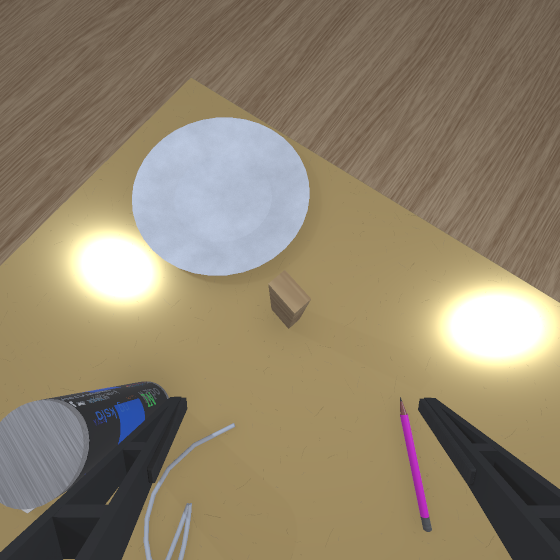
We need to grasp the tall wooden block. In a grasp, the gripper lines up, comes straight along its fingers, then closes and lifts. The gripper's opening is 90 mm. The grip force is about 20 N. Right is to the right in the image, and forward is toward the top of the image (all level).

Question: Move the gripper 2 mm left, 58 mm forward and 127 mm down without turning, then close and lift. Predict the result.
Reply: It's held firmly, and lifts cleanly.
